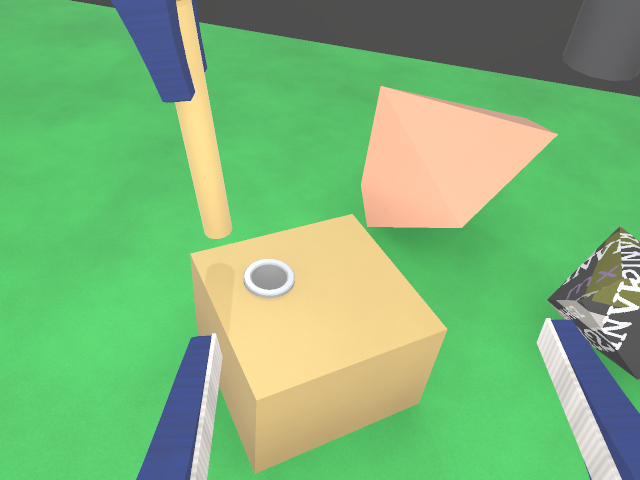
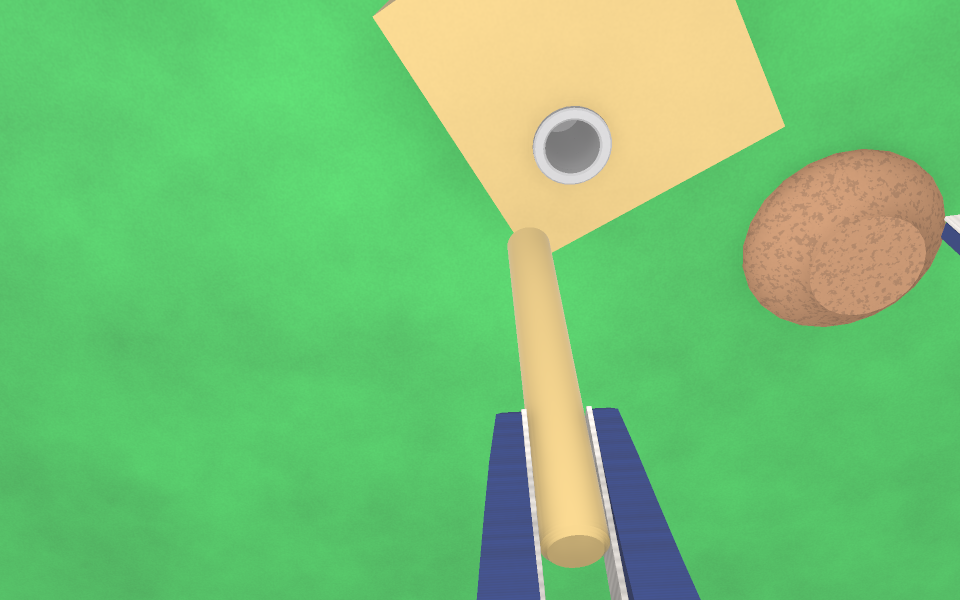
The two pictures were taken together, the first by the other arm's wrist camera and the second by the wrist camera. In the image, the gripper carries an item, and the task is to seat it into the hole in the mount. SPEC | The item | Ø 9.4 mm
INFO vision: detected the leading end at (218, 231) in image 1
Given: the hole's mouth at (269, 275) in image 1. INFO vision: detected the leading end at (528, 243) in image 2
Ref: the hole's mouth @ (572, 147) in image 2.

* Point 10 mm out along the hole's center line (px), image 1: (270, 254)
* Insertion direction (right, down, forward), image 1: [-0.09, 0.75, 0.65]
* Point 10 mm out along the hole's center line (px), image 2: (578, 162)
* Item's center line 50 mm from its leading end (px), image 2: (553, 406)
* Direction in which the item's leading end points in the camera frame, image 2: [-0.02, -0.60, 0.80]
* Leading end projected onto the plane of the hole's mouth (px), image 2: (526, 228)
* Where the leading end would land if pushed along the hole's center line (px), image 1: (219, 249)
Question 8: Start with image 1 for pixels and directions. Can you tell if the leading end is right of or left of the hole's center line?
Left
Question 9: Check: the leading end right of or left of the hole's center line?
Left
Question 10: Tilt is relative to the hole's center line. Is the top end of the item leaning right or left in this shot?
Left.
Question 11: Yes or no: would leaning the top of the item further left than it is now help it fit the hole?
no
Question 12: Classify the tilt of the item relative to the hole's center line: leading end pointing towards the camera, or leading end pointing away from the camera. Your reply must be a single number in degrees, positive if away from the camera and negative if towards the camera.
0
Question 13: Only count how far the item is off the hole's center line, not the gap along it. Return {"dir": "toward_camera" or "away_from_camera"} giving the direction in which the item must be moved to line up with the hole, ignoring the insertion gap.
{"dir": "toward_camera"}
